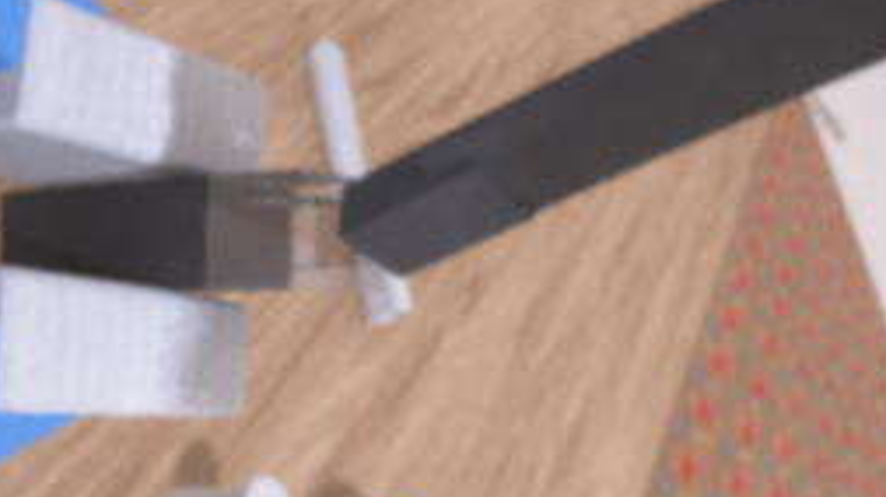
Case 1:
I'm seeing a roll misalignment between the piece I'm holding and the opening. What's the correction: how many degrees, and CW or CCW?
27° CCW
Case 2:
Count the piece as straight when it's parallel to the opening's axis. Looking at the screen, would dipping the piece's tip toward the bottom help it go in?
No
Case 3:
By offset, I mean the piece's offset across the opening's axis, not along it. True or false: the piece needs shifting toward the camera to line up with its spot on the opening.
False
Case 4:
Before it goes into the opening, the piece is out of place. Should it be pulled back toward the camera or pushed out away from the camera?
Pushed out
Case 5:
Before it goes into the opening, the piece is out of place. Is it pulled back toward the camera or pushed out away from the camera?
Pulled back
